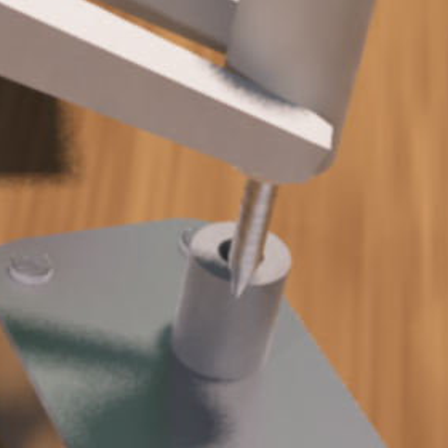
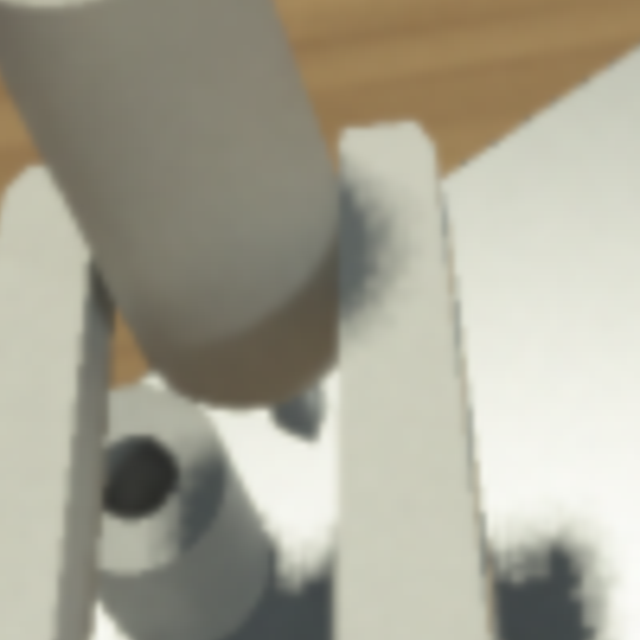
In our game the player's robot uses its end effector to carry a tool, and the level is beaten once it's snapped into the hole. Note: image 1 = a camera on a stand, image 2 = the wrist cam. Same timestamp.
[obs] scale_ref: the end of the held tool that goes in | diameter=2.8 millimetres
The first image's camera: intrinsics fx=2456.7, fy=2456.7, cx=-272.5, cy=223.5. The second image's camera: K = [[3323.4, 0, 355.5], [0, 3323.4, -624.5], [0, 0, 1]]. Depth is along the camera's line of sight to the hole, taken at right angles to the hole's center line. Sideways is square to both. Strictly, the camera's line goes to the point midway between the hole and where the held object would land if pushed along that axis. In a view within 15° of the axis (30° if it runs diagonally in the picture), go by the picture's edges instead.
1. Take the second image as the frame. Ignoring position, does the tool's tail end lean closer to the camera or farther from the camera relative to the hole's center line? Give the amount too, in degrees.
0°
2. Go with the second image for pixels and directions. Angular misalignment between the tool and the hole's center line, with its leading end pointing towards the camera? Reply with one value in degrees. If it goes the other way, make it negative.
0
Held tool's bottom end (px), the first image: (235, 296)
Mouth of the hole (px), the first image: (241, 252)
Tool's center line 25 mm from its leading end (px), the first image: (290, 65)
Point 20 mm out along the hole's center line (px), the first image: (283, 75)
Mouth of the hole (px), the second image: (134, 477)
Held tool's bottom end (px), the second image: (313, 441)
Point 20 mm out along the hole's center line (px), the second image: (40, 307)
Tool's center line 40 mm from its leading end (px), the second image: (142, 46)
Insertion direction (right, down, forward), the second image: [0.16, 0.63, 0.76]
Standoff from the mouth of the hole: 2 mm
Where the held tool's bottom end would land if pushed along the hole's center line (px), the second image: (321, 457)
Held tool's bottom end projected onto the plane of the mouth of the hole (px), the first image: (231, 314)
